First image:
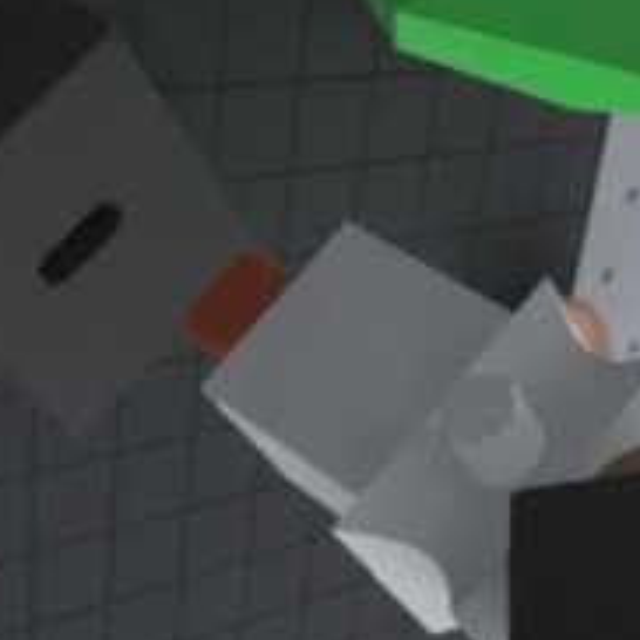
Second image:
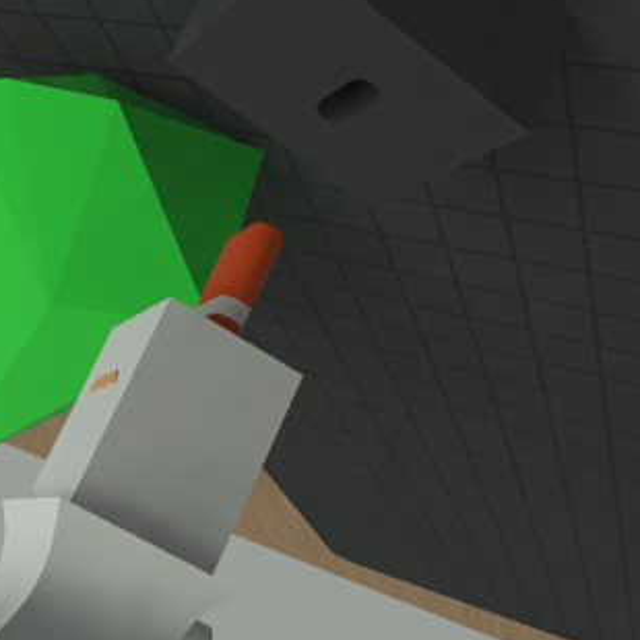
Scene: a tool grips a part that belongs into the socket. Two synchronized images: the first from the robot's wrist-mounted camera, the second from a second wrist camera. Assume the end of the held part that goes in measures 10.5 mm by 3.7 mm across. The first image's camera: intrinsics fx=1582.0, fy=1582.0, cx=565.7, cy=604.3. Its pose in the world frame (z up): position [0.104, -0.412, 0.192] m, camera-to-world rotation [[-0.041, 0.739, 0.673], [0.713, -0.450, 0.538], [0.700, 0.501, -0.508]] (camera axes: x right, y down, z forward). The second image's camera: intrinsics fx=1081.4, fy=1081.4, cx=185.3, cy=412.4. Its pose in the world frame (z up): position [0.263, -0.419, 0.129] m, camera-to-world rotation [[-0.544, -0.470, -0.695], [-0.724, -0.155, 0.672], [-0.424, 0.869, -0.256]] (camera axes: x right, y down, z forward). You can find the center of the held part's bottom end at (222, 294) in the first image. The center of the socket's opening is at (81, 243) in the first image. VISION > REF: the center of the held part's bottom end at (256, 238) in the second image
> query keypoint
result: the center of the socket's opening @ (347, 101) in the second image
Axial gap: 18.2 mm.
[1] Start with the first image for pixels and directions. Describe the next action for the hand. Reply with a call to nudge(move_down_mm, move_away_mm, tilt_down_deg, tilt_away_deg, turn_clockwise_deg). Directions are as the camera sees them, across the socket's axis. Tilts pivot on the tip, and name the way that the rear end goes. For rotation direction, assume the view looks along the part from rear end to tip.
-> nudge(3.8, -2.1, 1, 1, 3)

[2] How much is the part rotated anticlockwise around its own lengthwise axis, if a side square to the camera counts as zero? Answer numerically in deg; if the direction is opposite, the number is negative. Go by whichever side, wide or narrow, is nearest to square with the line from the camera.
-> -13
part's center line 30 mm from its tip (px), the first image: (430, 427)
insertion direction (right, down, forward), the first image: [-0.70, -0.50, 0.51]
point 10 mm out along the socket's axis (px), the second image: (312, 174)
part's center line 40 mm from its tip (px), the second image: (98, 566)
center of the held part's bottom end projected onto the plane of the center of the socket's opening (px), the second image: (320, 108)
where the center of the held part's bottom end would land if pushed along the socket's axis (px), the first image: (116, 222)
